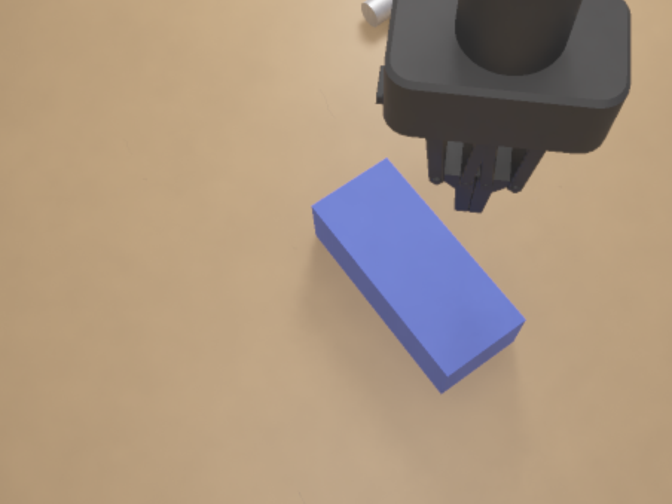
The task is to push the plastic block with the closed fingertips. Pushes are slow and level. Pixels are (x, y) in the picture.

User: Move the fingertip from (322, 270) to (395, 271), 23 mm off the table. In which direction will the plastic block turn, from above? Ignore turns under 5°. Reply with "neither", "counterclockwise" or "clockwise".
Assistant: clockwise
